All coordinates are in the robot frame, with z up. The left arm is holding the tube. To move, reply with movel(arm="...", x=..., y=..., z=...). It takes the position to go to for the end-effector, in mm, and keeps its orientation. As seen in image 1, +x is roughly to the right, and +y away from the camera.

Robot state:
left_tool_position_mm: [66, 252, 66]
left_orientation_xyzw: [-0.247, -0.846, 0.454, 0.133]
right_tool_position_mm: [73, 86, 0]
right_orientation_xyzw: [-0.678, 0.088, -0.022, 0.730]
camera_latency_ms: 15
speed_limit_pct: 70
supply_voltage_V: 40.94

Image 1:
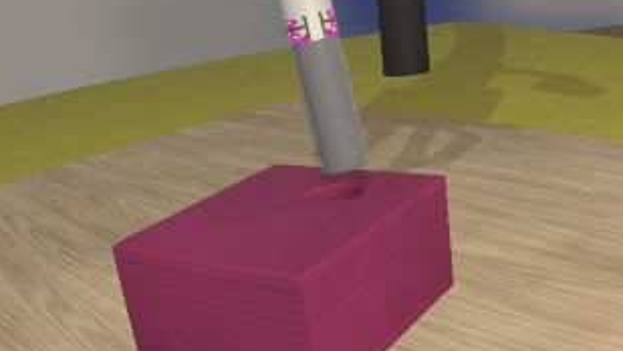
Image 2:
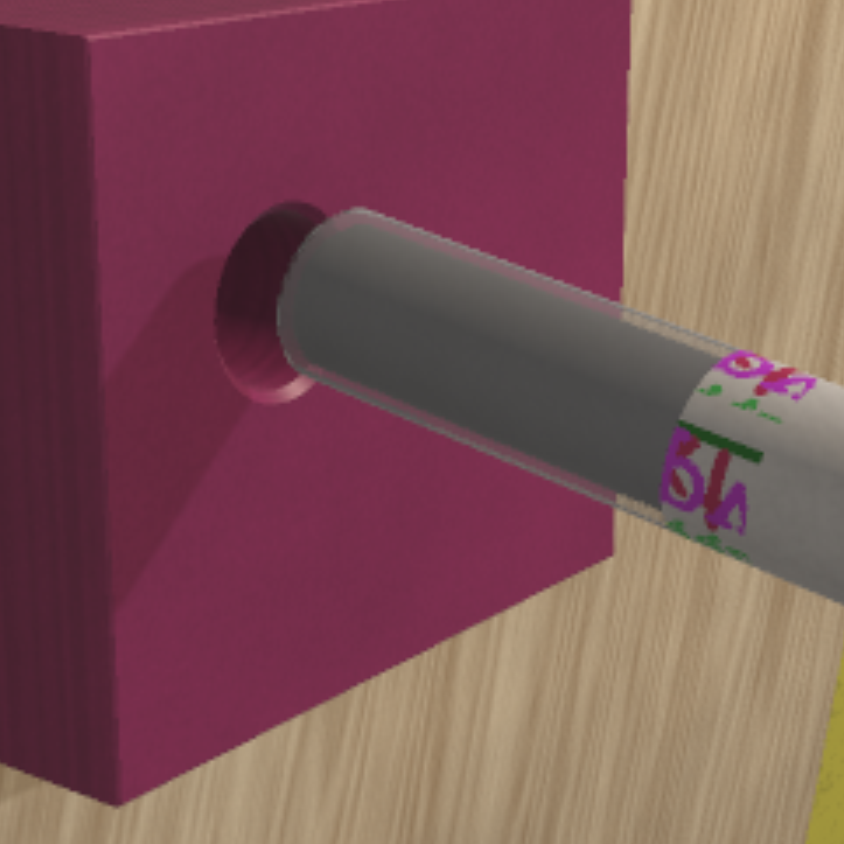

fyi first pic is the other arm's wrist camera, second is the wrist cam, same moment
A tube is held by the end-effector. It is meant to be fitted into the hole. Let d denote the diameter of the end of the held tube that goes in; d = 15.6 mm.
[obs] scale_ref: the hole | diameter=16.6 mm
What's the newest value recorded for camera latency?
15 ms
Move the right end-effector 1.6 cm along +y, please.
movel(arm="right", x=73, y=102, z=0)
